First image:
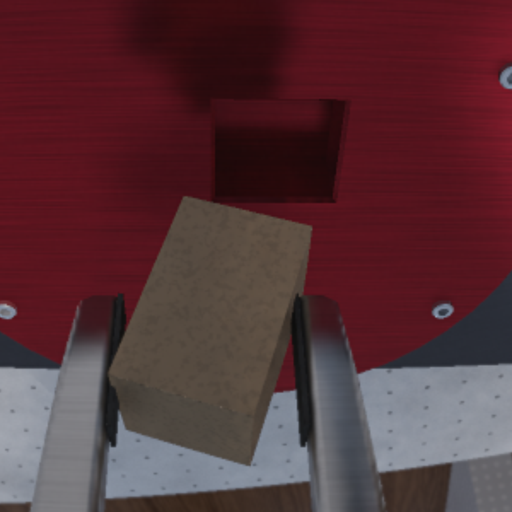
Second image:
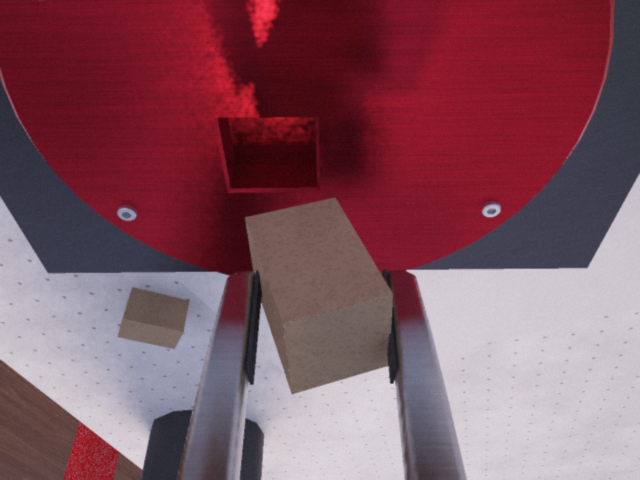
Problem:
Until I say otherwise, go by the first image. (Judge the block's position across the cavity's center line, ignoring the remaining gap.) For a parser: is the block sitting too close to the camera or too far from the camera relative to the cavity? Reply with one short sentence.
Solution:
It is too close to the camera.
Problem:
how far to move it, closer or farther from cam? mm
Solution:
farther, 2 mm
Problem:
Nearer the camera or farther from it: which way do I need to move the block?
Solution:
Farther from it.
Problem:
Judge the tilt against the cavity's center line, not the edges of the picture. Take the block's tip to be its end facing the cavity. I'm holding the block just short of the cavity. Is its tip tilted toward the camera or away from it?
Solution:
Toward the camera.
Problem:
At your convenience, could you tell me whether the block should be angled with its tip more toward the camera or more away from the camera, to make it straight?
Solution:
Away
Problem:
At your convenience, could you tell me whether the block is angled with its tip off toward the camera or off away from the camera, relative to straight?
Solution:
Toward
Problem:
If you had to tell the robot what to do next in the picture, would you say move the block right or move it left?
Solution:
I'd say move it right.
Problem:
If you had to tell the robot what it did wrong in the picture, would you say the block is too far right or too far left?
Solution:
I'd say it's too far left.
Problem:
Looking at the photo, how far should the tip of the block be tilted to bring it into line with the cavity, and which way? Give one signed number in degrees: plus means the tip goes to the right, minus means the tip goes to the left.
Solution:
-18.9°
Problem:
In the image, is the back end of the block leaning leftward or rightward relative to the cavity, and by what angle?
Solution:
Leftward, 18.9°
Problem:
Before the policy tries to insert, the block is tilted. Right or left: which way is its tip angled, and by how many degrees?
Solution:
Right, 18.9 degrees
